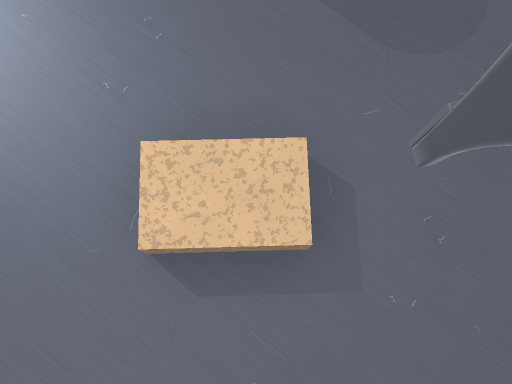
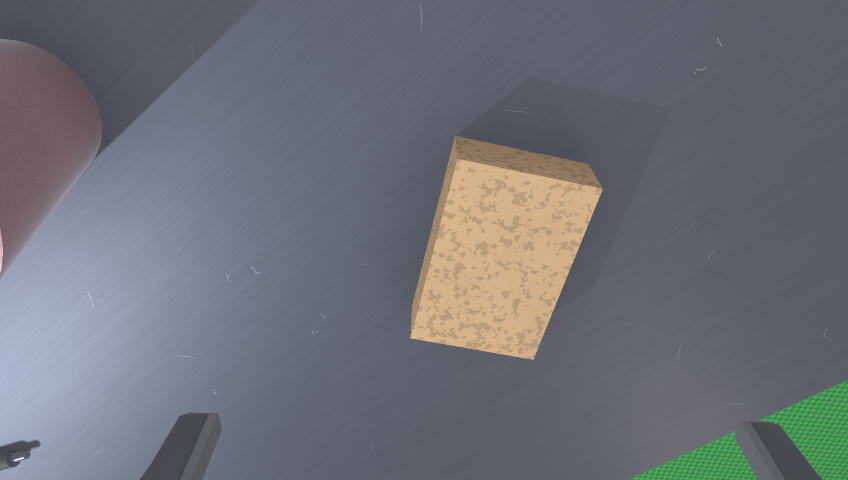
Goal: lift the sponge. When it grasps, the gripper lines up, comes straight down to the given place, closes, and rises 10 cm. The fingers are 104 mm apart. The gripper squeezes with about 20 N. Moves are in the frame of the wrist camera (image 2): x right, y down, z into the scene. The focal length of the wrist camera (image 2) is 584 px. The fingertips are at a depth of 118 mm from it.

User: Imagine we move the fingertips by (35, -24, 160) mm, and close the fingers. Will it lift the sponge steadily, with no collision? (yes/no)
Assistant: yes
